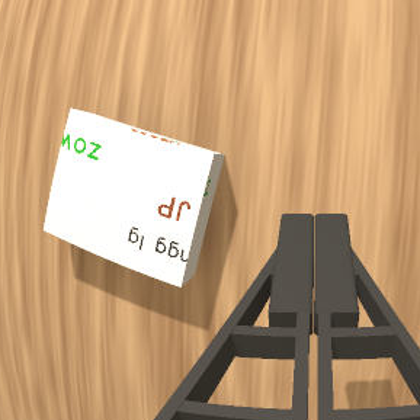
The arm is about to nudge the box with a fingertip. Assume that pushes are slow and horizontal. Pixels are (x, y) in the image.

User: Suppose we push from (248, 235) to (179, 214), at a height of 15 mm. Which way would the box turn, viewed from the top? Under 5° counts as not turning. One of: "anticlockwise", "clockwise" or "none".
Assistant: none
